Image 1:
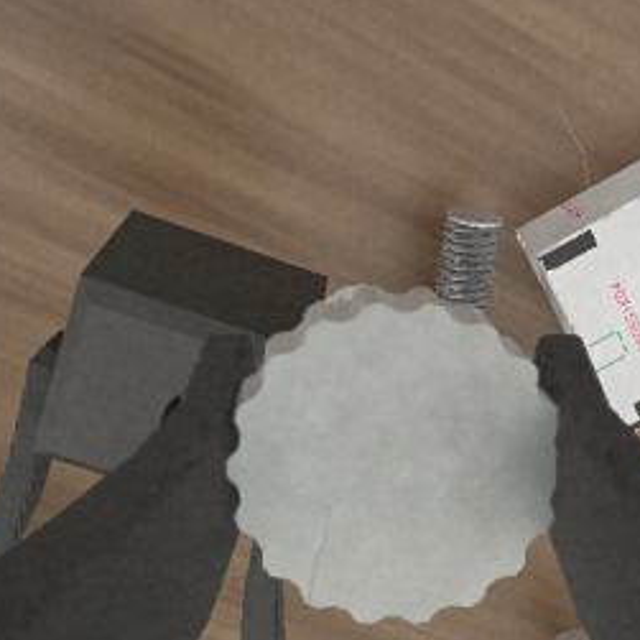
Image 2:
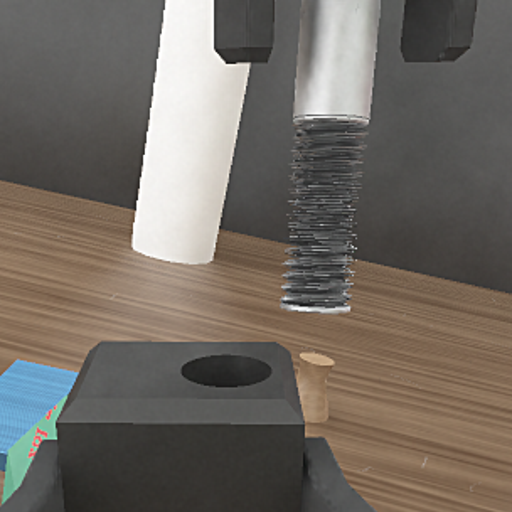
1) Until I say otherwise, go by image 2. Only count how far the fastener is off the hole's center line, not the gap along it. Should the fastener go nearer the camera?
Yes
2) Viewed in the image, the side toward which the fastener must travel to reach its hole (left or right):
Left
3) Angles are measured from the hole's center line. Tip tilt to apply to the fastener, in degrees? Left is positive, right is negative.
-2°
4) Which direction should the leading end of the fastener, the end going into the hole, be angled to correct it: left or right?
right
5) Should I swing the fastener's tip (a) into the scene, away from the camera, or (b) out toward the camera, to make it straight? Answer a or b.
a
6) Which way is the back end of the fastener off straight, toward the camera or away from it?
Away from the camera, by 10°.
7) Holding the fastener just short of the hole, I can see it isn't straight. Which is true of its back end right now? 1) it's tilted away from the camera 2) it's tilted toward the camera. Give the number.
1
